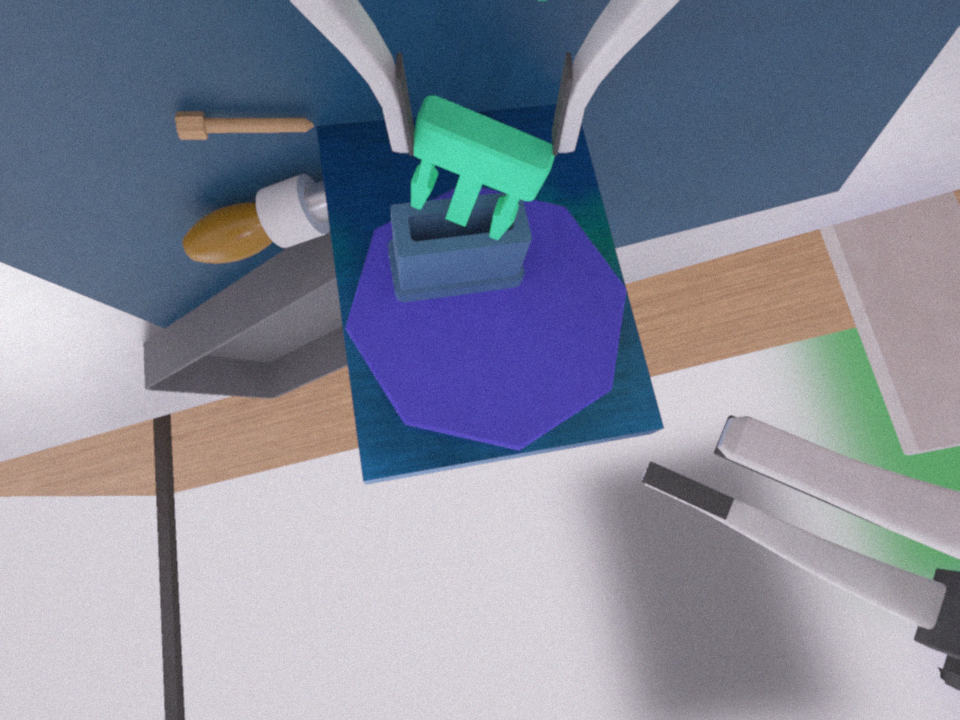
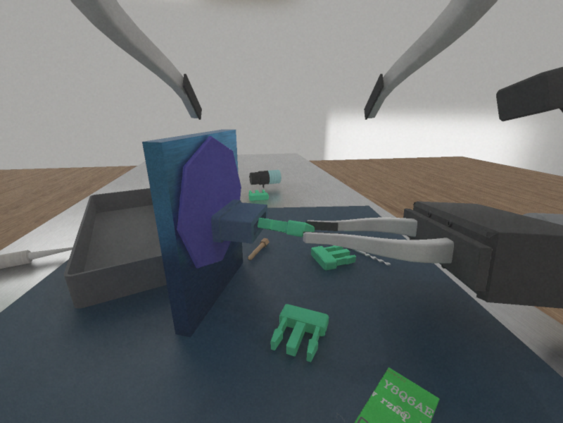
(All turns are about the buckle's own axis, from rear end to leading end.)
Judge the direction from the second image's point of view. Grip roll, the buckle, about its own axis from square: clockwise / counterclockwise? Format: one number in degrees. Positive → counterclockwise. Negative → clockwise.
-17
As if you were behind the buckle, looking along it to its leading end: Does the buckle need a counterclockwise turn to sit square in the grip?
yes
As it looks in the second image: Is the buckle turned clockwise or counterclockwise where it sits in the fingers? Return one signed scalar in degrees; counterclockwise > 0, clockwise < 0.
-17
